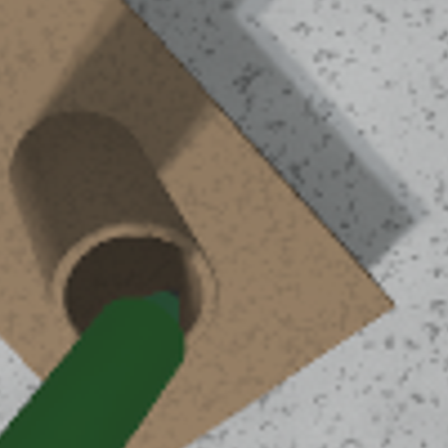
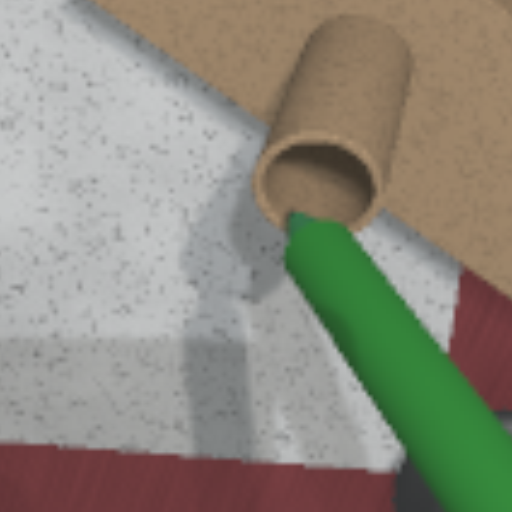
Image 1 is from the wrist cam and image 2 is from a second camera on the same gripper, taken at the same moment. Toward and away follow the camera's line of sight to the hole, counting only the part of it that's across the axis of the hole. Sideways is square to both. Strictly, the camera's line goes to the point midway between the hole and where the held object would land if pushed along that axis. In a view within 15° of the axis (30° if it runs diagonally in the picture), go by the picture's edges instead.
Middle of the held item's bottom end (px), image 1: [174, 292]
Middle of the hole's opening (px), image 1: [134, 297]
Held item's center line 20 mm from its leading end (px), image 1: [126, 356]
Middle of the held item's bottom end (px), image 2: [290, 212]
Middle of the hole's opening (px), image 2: [318, 189]
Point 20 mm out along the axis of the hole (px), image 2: [296, 261]
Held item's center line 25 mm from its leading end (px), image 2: [341, 282]
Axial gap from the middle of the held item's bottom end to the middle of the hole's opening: 2.7 mm
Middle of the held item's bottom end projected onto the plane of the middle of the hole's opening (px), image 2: [293, 202]
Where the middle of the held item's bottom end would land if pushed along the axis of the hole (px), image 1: [170, 283]
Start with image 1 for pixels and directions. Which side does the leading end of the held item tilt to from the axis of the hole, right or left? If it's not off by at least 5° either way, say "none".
Right
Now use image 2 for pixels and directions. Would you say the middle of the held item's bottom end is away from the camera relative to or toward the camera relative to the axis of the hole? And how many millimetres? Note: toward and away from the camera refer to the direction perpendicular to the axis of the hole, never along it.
3.8 mm away
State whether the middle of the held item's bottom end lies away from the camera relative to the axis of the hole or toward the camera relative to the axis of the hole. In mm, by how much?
3.8 mm away
